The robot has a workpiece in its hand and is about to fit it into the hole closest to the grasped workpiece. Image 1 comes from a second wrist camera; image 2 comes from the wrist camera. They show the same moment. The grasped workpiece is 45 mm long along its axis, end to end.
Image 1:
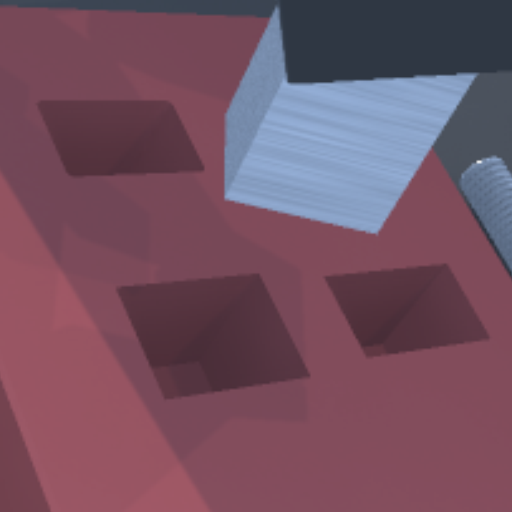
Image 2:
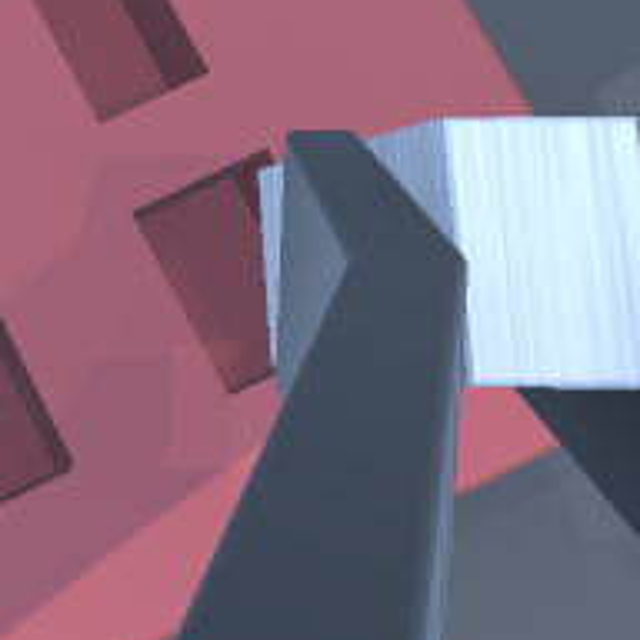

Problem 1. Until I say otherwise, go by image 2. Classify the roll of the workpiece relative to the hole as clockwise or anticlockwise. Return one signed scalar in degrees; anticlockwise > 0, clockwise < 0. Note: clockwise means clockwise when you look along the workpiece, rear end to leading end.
-24.6
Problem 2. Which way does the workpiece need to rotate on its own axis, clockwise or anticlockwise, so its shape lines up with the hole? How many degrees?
anticlockwise, 24.6°
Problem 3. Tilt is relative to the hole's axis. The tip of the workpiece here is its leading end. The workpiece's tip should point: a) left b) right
b
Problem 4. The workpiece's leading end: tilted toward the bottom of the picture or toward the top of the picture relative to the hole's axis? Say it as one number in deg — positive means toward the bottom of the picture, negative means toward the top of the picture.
-5.0
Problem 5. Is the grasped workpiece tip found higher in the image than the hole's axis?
no
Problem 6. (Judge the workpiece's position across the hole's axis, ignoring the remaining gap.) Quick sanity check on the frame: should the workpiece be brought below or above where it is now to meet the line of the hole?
Above
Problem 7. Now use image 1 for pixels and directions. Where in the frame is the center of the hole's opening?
[214, 332]
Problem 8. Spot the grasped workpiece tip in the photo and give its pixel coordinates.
[299, 175]
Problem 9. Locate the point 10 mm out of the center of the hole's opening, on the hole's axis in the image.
[251, 278]
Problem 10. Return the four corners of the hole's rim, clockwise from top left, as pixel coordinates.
[115, 287], [258, 273], [310, 376], [164, 399]
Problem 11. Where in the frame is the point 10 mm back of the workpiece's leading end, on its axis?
[337, 106]
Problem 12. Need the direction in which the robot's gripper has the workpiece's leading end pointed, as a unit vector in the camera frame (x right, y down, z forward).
[-0.40, 0.63, 0.66]
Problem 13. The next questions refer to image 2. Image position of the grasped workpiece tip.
[334, 266]
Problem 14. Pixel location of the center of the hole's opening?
[248, 269]
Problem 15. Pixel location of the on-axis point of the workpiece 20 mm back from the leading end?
[415, 260]
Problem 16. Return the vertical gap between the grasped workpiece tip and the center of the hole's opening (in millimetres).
27 mm
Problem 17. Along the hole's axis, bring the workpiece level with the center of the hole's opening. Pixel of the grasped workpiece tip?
[265, 297]
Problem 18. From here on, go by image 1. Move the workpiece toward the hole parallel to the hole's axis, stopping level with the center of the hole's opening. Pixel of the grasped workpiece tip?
[192, 336]
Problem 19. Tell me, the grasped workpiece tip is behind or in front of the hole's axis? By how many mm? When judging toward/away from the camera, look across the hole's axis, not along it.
in front, 2 mm
